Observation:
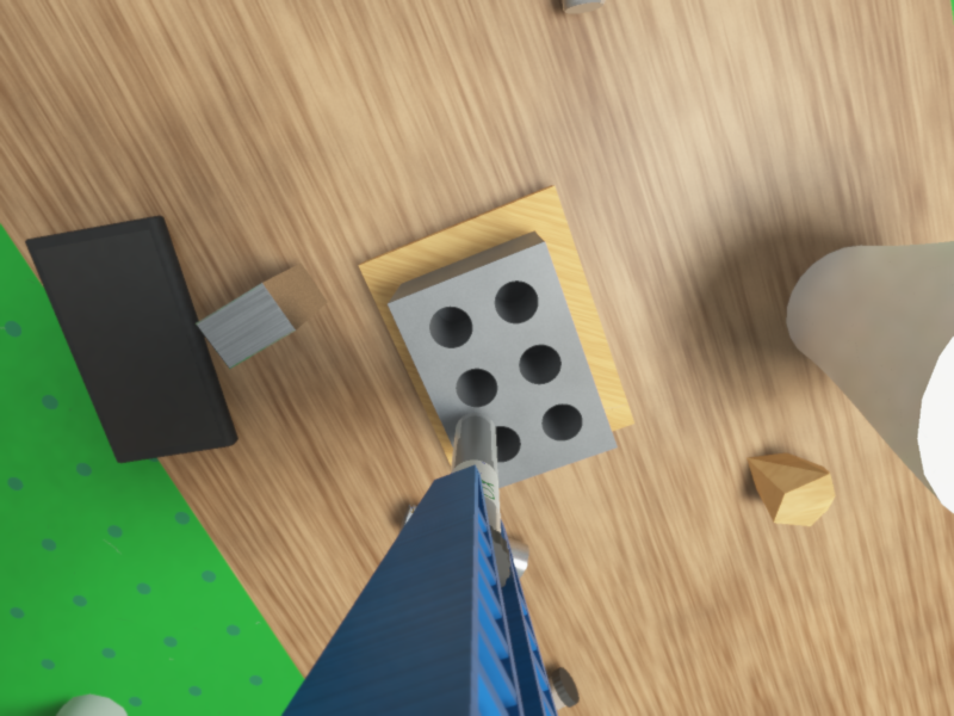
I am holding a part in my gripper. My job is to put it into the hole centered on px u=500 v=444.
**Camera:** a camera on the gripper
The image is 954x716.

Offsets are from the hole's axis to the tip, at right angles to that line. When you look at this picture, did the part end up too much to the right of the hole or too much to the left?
left

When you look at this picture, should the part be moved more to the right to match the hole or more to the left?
right

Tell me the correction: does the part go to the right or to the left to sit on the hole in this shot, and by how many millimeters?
To the right, 10 millimeters

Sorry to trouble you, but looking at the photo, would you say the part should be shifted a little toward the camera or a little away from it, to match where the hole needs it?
away

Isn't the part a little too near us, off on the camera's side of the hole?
Yes

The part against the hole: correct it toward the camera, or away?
away

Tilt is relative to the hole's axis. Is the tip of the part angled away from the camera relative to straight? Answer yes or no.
yes
